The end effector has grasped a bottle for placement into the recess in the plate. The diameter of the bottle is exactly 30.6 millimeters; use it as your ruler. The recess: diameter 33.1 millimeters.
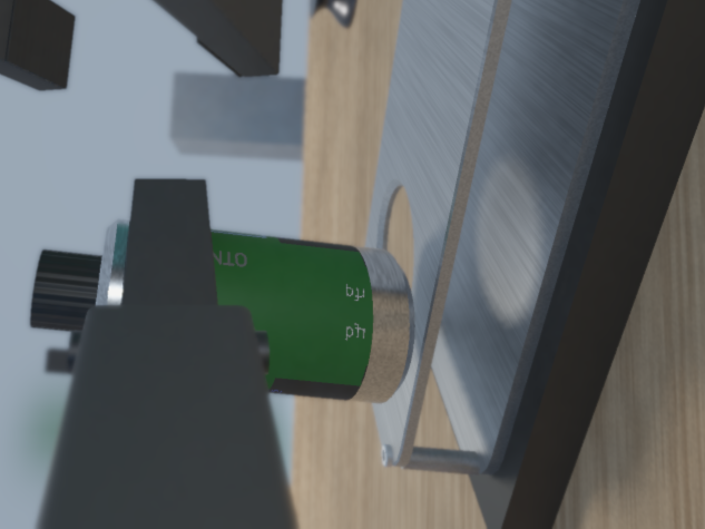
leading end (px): [386, 324]
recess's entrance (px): [393, 253]
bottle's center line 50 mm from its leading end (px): [145, 299]
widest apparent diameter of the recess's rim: 139 px
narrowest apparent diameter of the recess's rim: 34 px
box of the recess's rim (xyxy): [377, 185, 411, 324]
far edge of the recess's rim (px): [377, 255]
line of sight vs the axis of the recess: 76°
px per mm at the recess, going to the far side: 1.0
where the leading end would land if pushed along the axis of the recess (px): [418, 327]
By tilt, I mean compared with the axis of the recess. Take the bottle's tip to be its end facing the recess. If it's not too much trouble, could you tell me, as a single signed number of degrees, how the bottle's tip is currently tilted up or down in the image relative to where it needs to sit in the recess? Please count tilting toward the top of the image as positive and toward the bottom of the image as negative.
-2°
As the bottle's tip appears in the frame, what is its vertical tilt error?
Tip tilted down
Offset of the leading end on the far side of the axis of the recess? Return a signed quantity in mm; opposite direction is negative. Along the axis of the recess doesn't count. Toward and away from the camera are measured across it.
-21.3
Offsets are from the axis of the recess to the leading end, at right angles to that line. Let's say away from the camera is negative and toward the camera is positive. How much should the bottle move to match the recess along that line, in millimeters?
-21.3 mm
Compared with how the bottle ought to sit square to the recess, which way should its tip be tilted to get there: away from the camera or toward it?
Toward it
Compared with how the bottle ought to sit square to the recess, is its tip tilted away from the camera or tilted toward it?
Away from the camera
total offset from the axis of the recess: 26.4 mm
